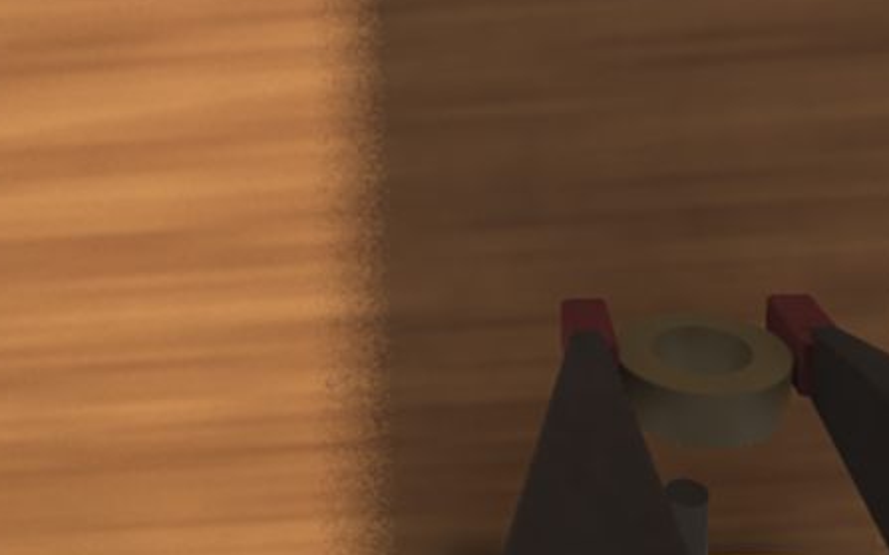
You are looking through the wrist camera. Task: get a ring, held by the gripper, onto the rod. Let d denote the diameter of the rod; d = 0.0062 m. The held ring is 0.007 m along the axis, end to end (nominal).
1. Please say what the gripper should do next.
It's lined up and straight, so push it straight on.
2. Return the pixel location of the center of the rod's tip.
(686, 492)
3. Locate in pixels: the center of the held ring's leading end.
(699, 399)
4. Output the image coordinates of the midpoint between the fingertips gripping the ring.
(685, 321)
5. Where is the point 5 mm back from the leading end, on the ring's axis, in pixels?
(700, 365)
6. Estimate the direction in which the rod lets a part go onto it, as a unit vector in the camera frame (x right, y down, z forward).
[0.03, 0.98, 0.20]
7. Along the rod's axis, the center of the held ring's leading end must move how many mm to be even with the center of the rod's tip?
15.1 mm
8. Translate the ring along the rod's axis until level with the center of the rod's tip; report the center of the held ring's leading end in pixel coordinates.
(697, 498)
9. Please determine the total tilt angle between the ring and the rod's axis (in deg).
0°
